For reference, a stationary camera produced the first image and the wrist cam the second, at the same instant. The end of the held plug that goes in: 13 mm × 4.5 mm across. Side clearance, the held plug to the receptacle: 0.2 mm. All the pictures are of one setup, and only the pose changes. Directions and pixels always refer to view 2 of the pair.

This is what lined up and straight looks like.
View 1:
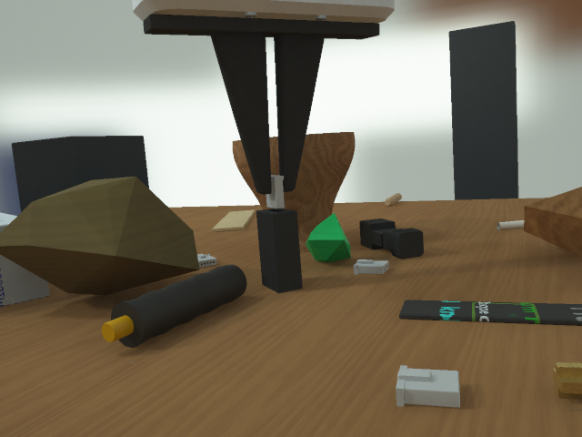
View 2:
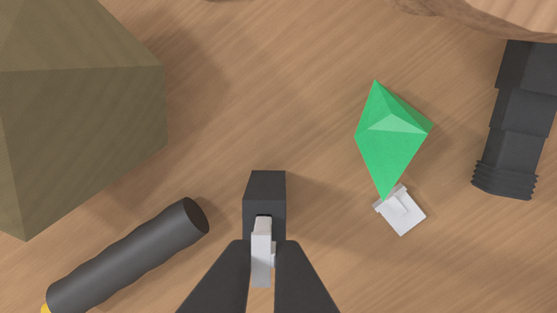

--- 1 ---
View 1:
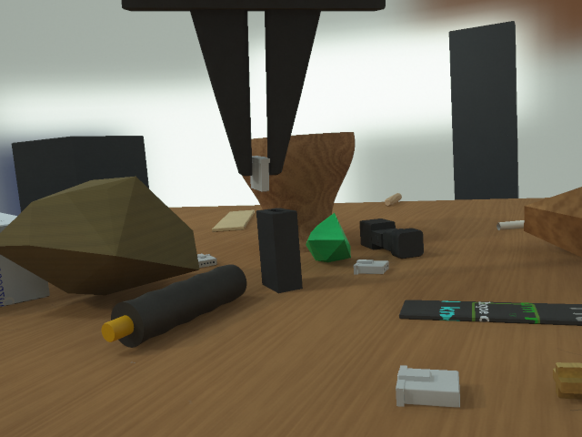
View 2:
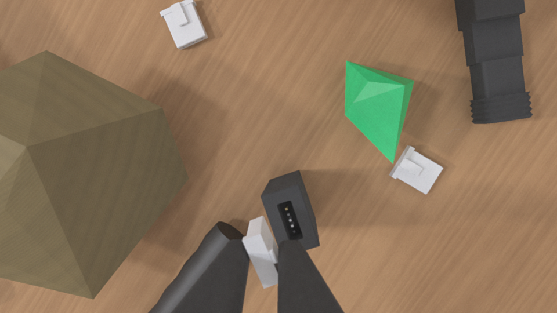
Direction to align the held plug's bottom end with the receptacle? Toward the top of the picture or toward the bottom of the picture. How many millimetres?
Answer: 1.9 mm up
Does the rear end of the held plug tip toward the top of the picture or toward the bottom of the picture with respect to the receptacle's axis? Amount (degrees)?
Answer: 6 degrees down
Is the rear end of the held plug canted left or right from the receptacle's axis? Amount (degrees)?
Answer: 3 degrees right
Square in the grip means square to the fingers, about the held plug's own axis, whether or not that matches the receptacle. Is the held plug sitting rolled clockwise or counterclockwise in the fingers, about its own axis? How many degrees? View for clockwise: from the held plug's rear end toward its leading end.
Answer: 22 degrees counterclockwise

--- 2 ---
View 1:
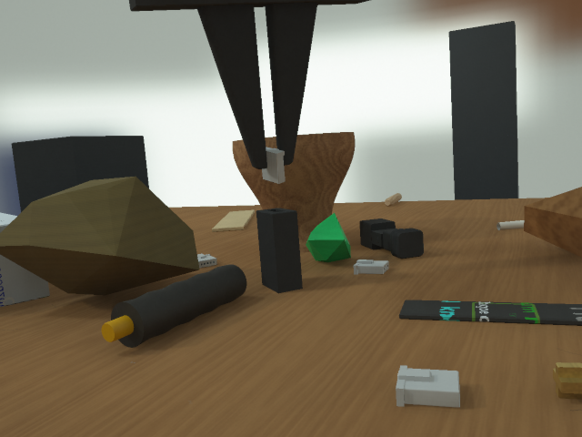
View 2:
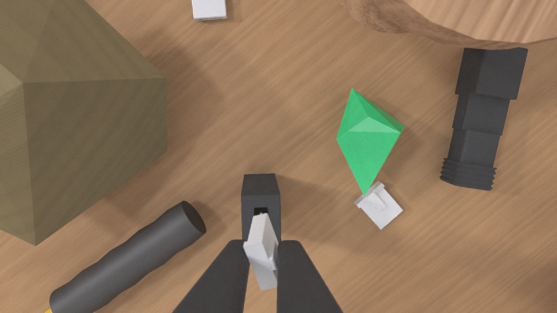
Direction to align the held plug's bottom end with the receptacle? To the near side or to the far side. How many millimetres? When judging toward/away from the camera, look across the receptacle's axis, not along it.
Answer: 3.0 mm to the far side
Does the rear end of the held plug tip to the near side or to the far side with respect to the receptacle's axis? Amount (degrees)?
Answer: 14 degrees to the far side
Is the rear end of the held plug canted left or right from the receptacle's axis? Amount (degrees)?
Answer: 8 degrees left
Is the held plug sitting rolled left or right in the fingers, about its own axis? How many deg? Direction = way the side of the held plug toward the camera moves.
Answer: 18 degrees left

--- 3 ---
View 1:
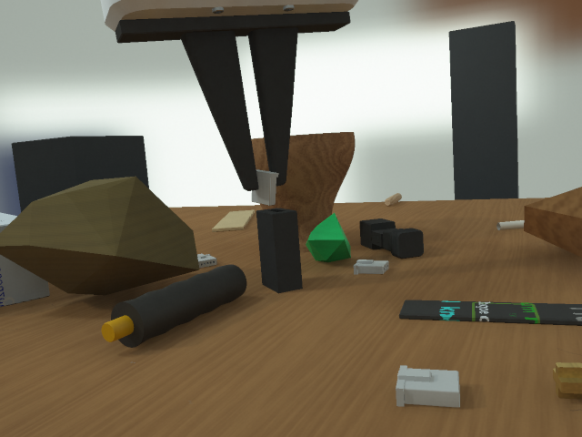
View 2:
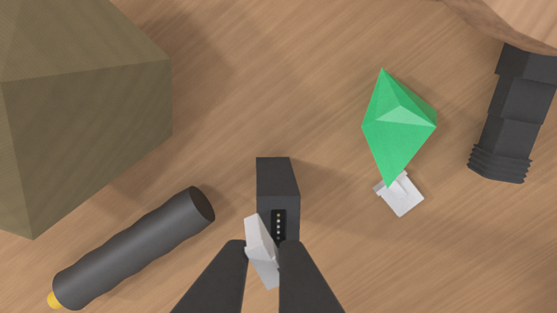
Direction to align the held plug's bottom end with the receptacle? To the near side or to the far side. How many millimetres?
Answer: 2.0 mm to the far side
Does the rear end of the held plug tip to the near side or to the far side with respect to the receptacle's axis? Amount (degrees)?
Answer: 8 degrees to the far side
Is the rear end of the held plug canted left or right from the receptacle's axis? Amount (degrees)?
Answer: 4 degrees right
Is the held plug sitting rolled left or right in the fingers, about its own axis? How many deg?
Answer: 23 degrees left
